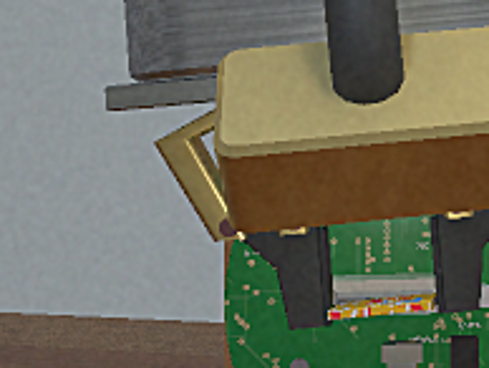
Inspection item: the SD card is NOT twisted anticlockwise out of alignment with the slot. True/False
False

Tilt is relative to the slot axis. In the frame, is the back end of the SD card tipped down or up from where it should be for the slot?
up

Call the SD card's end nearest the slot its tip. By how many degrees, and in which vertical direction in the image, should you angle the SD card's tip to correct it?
3° up

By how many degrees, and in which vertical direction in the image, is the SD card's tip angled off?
3° down

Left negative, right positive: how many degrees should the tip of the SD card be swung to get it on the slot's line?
-3°

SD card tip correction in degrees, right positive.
-3

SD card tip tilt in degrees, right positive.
3

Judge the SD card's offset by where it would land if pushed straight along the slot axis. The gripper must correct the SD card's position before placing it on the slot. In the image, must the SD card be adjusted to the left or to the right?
To the left

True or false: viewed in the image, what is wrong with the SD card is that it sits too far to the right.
True

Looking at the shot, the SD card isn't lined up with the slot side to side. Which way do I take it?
Left
